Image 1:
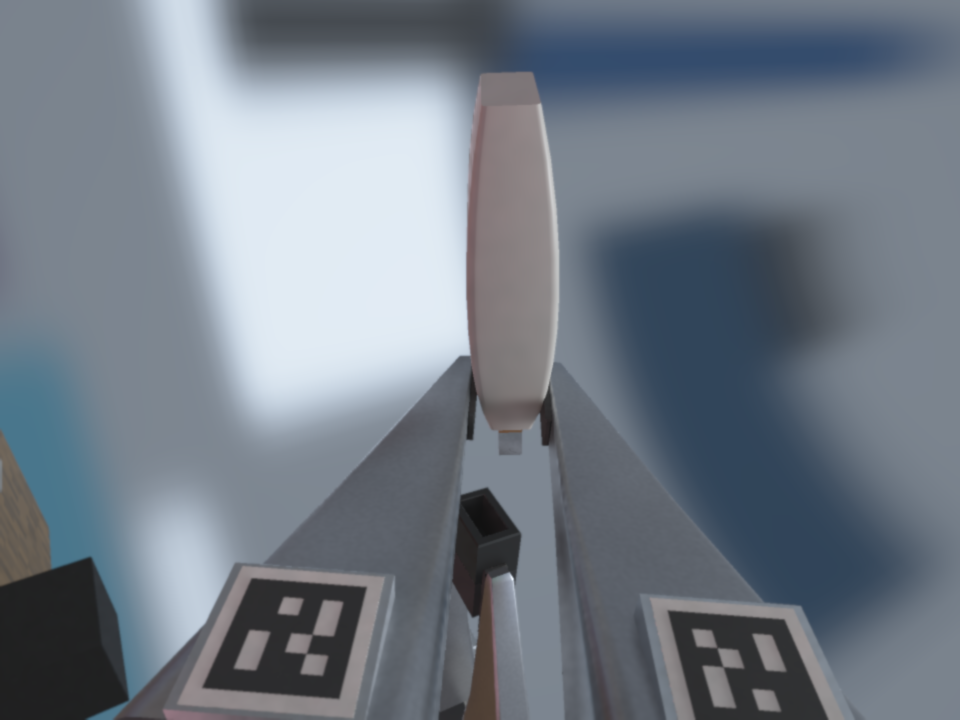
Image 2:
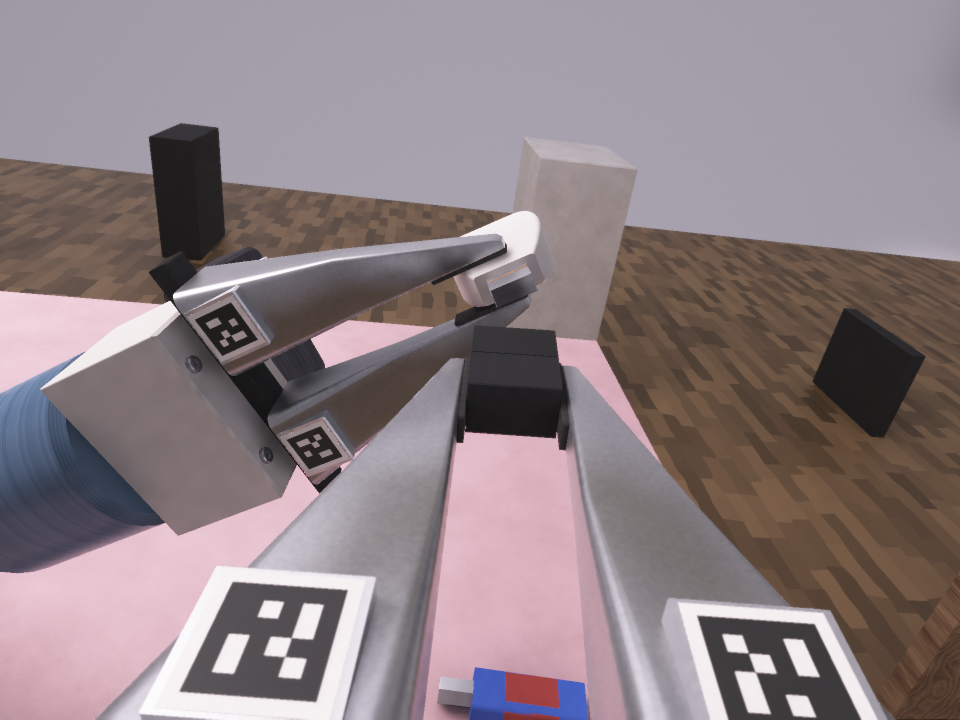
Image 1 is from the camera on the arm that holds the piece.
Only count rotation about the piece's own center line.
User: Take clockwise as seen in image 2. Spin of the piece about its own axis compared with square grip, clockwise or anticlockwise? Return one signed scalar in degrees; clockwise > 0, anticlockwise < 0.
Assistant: 3.5
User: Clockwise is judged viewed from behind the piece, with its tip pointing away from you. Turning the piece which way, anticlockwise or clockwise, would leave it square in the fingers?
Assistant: clockwise
